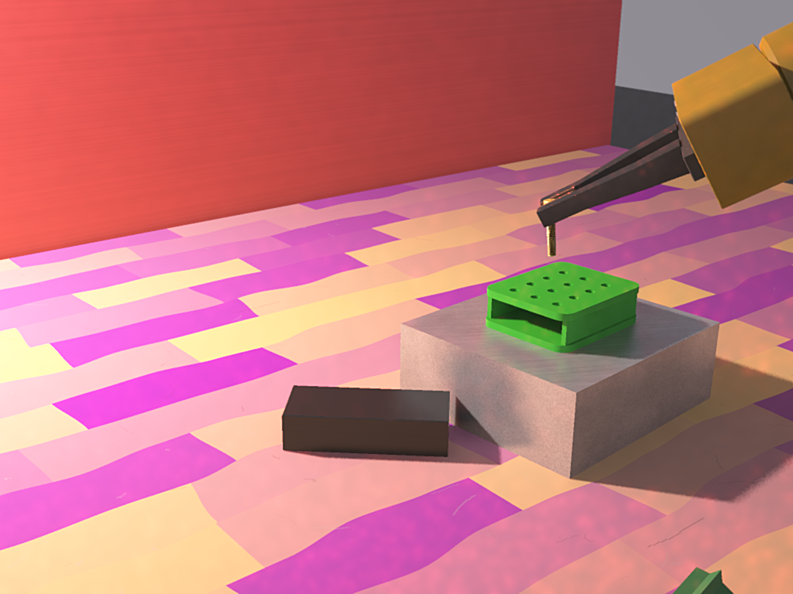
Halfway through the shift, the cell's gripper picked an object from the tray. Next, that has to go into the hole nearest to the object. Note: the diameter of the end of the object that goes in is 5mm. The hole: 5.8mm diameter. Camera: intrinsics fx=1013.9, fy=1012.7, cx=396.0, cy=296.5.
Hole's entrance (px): (556, 304)
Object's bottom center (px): (552, 255)
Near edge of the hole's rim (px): (556, 305)
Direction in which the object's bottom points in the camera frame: [0.08, 0.94, 0.32]
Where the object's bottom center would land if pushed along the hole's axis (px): (548, 304)
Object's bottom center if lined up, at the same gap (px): (560, 255)
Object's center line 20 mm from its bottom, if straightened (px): (554, 221)
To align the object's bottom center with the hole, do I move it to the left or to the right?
Right
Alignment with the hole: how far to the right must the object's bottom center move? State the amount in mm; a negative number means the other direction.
+4.6
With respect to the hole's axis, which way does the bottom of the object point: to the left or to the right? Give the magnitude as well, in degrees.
5° right
